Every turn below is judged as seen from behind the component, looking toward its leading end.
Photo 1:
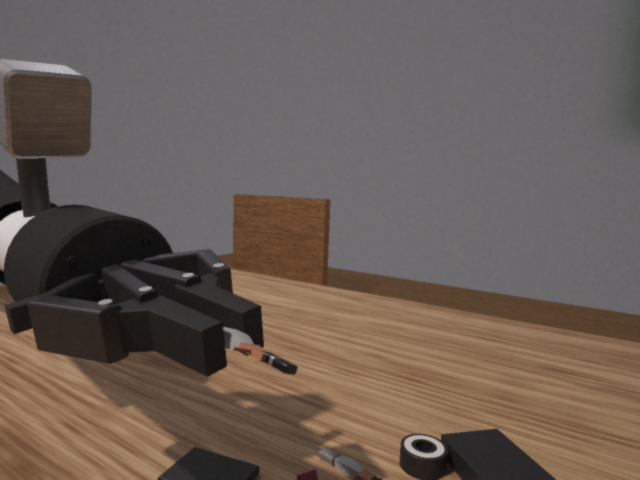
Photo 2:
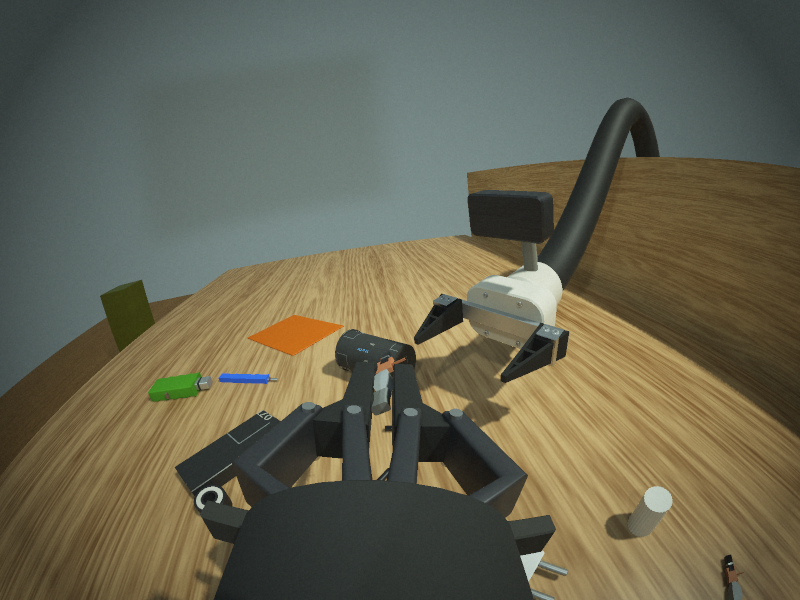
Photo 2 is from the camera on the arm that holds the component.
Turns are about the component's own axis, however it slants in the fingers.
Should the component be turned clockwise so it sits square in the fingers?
Yes
